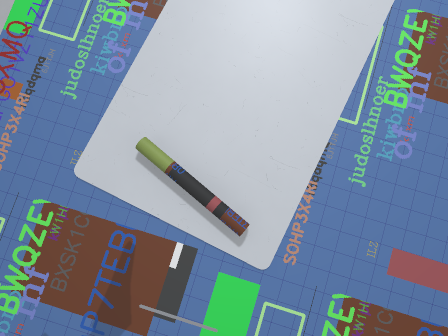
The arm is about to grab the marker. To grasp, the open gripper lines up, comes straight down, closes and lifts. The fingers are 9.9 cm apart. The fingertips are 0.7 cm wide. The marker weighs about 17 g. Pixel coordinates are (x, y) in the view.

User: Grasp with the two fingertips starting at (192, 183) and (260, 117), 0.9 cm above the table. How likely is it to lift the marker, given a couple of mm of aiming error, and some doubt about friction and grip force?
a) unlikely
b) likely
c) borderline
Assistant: a
